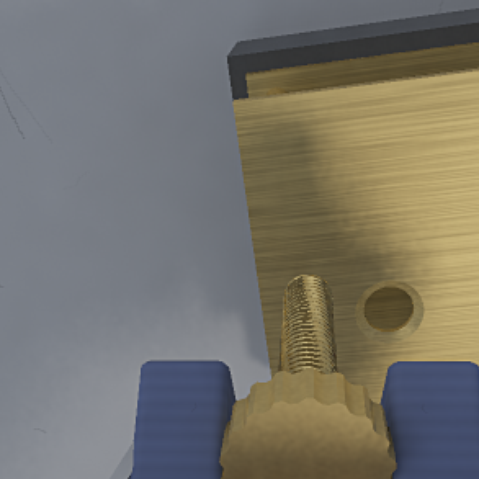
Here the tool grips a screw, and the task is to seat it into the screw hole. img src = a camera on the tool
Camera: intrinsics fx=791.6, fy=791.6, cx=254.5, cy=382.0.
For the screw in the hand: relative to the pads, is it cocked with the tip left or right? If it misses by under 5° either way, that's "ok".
ok

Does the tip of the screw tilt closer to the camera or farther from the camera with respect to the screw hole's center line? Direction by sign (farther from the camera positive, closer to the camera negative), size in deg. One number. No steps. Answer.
0

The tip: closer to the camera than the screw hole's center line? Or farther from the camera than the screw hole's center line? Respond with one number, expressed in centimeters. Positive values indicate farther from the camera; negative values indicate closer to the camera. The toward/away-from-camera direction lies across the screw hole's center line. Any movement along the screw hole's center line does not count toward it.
-1.12

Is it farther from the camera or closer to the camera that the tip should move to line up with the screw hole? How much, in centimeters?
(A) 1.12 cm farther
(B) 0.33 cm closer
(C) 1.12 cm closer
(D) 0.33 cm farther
A

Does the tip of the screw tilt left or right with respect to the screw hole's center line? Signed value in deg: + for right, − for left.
0
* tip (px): [308, 295]
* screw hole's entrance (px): [389, 312]
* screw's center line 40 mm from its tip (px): [307, 428]
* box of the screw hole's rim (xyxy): [364, 289, 414, 335]
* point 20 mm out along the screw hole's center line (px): [400, 363]
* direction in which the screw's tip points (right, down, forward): [0.06, -0.49, 0.87]
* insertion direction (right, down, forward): [0.06, -0.49, 0.87]
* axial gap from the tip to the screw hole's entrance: 1.42 cm
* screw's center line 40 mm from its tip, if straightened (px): [307, 428]
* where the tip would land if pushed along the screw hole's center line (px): [308, 264]
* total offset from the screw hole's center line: 1.75 cm
